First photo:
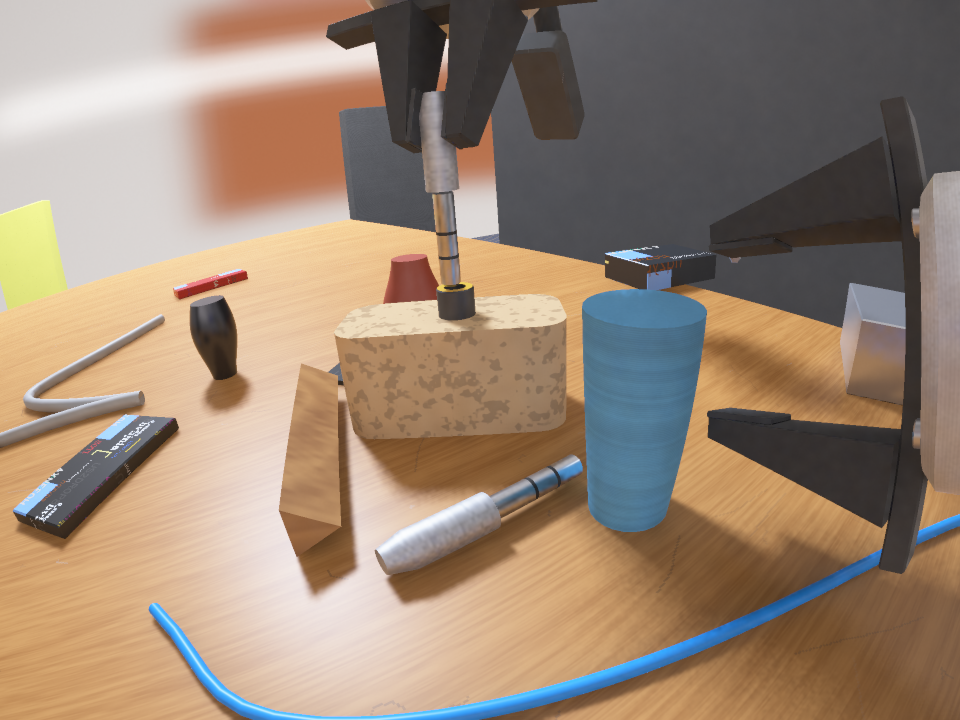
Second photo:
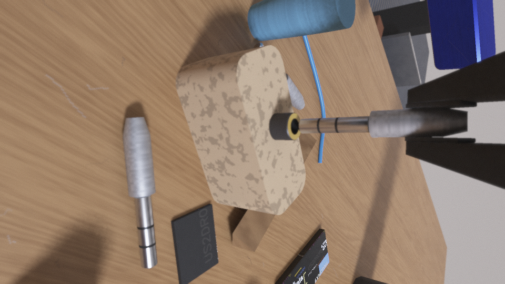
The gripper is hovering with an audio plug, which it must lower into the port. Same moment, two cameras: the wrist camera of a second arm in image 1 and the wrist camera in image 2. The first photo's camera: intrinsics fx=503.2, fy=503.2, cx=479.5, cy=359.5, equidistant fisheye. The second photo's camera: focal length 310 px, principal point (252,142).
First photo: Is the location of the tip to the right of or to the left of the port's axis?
left
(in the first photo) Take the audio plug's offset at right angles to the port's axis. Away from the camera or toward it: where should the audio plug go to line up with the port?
Away from it
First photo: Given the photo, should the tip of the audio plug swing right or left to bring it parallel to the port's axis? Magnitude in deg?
0.3 degrees left
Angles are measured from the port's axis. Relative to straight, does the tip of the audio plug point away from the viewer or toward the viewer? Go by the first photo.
away
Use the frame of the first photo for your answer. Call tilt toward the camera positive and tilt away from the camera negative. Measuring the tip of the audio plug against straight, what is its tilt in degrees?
-2.7°
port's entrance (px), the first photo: (454,286)
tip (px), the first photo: (451,284)
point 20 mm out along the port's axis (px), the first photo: (449,224)
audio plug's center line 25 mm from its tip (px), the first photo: (444,206)
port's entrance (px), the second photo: (294,126)
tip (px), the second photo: (300,126)
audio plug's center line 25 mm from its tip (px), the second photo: (358,124)
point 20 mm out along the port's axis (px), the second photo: (339,126)
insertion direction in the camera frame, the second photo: [-0.79, -0.02, 0.61]
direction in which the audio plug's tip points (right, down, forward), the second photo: [-0.82, 0.00, 0.58]
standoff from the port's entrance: 1.3 mm
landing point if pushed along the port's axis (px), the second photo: (297,126)
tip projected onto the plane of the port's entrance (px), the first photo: (451,289)
